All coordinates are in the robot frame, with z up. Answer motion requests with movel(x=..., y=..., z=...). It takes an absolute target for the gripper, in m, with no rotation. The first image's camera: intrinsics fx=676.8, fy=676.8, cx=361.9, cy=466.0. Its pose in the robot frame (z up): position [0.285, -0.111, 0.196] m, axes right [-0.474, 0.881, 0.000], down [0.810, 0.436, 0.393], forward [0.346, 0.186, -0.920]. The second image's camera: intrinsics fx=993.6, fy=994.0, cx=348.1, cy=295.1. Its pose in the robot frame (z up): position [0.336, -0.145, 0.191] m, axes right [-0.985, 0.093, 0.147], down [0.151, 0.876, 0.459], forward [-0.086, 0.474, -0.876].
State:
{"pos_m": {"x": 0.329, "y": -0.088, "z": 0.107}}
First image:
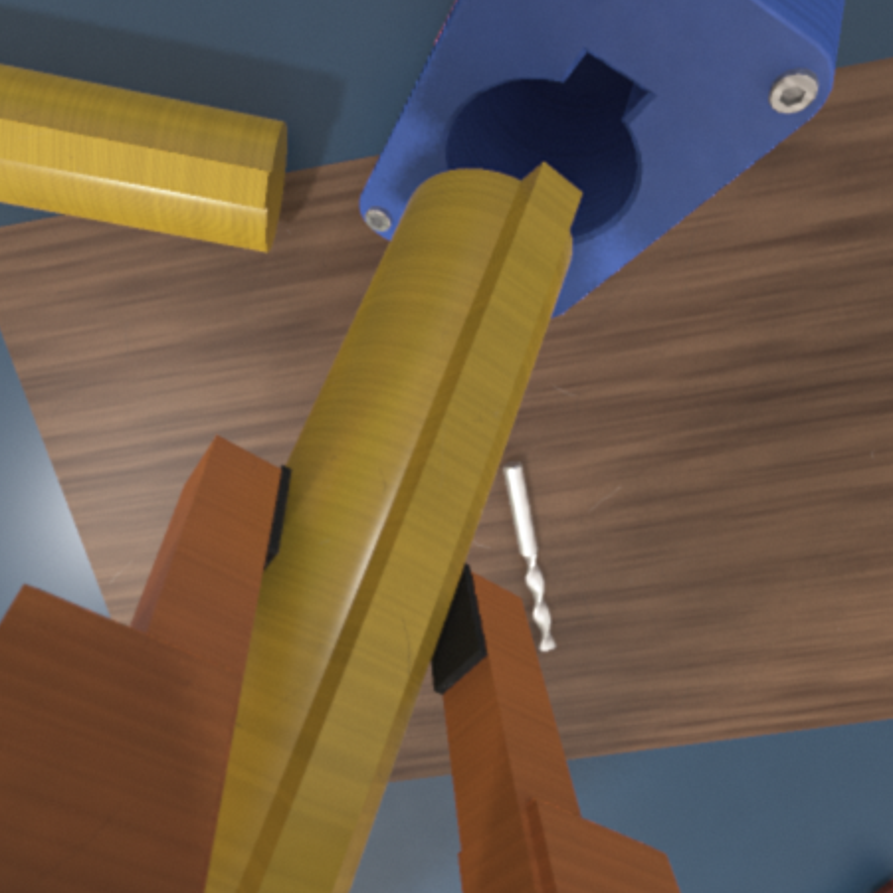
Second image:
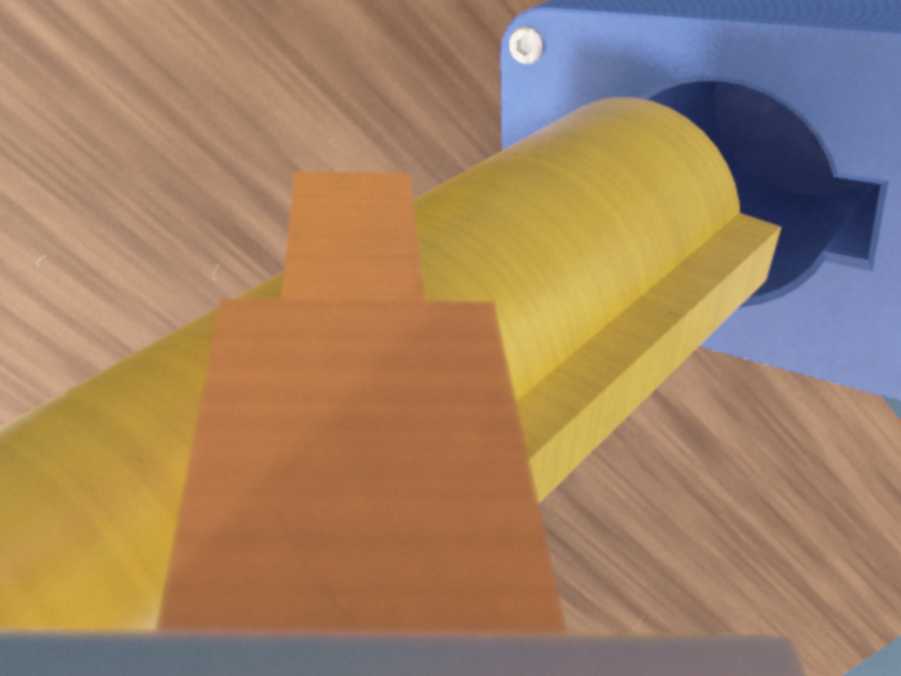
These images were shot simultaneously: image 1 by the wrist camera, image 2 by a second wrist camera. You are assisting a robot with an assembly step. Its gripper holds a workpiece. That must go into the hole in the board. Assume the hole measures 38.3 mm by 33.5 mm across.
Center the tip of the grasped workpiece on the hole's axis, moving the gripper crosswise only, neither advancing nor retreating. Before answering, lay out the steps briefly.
Now at {"x": 0.329, "y": -0.088, "z": 0.107}
Move by {"x": -0.004, "y": 0.002, "z": 0.005}
x: 0.329 - 0.004 = 0.325
y: -0.088 + 0.002 = -0.086
z: 0.107 + 0.005 = 0.112
Answer: movel(x=0.325, y=-0.086, z=0.112)
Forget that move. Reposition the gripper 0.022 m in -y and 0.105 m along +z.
movel(x=0.329, y=-0.110, z=0.212)
